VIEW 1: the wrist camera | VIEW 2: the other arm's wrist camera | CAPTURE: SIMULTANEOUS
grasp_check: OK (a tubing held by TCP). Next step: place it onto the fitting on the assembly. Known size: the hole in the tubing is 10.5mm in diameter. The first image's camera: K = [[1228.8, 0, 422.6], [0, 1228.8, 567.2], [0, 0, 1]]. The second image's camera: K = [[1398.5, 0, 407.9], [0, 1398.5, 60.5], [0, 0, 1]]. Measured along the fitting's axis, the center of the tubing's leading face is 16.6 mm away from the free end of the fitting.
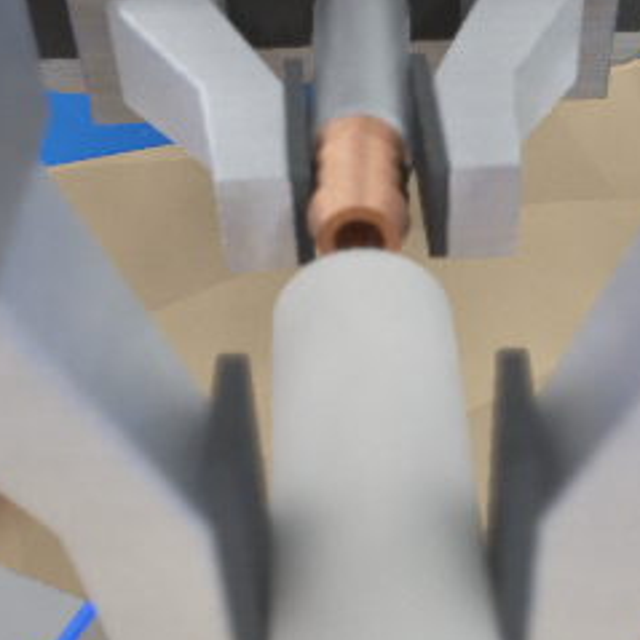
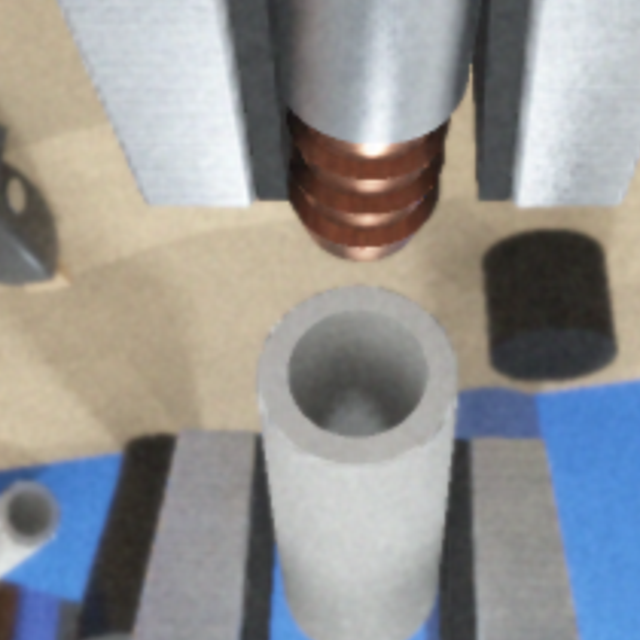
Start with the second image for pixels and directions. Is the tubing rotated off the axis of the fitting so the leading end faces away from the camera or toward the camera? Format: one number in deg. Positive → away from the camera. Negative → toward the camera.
0
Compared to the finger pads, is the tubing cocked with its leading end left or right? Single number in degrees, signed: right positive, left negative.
-3
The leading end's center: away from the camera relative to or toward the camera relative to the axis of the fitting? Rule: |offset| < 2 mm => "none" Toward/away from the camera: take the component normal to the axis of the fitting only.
toward
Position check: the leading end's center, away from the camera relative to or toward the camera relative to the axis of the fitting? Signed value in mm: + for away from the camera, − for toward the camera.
-3.0
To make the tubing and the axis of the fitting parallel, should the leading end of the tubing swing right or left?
right
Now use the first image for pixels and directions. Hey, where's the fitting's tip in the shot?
[358, 241]
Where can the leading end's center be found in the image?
[362, 324]
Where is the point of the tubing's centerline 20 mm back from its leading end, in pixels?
[373, 491]
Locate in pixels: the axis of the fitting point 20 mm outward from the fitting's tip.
[357, 377]
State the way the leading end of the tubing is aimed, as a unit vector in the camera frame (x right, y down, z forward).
[-0.07, -0.75, 0.65]
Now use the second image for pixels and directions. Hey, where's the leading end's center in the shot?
[357, 371]
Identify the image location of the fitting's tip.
[361, 211]
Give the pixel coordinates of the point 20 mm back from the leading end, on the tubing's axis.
[359, 482]
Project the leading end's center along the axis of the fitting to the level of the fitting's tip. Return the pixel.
[368, 250]
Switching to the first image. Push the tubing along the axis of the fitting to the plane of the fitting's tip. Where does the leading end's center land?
[363, 213]
